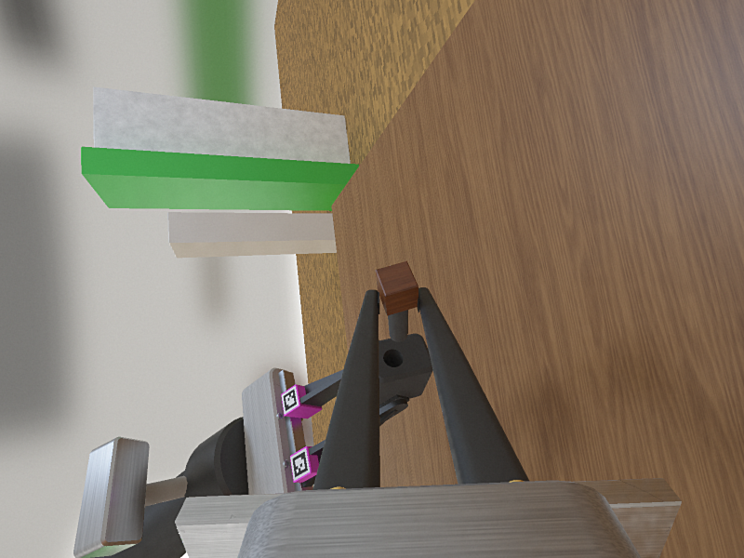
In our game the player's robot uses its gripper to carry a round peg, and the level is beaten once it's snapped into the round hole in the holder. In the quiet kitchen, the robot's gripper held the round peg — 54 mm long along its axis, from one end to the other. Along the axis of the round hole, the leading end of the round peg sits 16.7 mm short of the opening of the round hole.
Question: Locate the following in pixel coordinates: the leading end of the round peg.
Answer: (398, 333)

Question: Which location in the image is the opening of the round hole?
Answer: (393, 358)

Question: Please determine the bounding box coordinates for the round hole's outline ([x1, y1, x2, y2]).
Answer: [383, 349, 403, 367]

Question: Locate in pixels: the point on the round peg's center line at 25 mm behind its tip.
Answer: (397, 310)

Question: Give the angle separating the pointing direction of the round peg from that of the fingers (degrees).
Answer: 59.7

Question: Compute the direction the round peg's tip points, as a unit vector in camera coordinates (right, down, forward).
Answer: [0.05, 0.59, 0.80]

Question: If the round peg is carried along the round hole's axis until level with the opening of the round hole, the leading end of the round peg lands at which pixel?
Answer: (394, 348)

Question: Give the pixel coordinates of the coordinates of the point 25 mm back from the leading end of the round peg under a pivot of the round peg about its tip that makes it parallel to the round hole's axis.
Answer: (405, 307)

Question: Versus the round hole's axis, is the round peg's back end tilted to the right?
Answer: No

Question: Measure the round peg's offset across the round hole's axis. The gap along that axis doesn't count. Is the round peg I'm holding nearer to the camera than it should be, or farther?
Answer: It's farther than it should be.

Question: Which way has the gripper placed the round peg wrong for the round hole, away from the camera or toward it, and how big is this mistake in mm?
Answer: Away from the camera, 6.4 mm.

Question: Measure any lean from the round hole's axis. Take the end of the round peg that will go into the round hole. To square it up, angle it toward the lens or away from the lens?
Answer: Toward the lens

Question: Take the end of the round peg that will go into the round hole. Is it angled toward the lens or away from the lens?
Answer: Away from the lens
